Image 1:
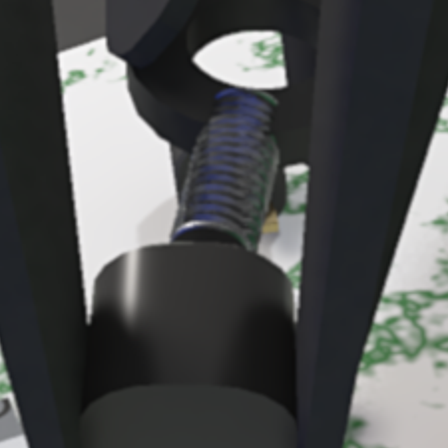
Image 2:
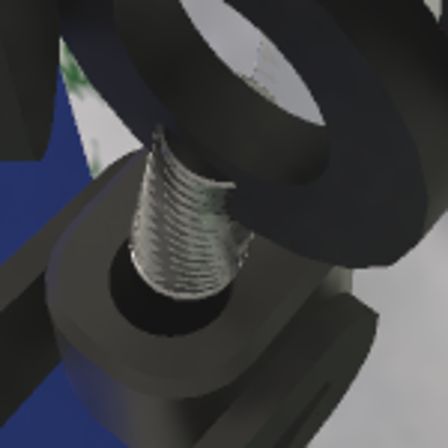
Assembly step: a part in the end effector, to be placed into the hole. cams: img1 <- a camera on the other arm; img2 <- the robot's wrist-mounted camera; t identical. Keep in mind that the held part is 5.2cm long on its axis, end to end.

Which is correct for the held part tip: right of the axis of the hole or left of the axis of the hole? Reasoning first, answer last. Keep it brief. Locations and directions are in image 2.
Tip at (186, 247), hole at (171, 277)
Gap along the axis ≈ 6.0 mm
Pushed straight in, it lands at (189, 277)
Its miss has a component of 17.7 px right
Scale that way ≈ 11.45 px/mm
Offset = 17.7 / 11.45 = 1.5 mm
So: Right
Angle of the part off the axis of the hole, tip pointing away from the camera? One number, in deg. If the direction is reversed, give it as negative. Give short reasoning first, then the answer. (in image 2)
Tip at (186, 247)
30 mm back along its center line: (236, 83)
If it were straight, that would be at (165, 60)
The difference has a component of 27.4 px closer to the camera
At about 12.12 px/mm, that's 27.4 / 12.12 = 2.3 mm
Its back end leans asin(2.3 / 30) = 4° that way, so its tip points farther from the camera
So: 4
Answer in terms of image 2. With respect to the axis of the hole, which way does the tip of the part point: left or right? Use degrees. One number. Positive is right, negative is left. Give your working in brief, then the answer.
Tip at (186, 247)
30 mm back along its center line: (236, 83)
If it were straight, that would be at (165, 60)
The difference has a component of 67.4 px right
At about 14.14 px/mm, that's 67.4 / 14.14 = 4.8 mm
Its back end leans asin(4.8 / 30) = 9° that way, so its tip points left
So: -9
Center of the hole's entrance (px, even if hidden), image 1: (197, 295)
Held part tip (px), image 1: (210, 257)
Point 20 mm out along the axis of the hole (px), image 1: (202, 156)
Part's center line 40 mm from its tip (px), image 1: (268, 31)
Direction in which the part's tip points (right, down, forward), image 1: [-0.20, 0.79, -0.58]
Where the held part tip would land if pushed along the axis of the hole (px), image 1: (209, 301)
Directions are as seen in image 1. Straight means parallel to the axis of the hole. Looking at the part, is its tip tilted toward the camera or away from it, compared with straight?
toward
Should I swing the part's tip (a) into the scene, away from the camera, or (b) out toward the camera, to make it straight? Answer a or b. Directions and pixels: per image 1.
a
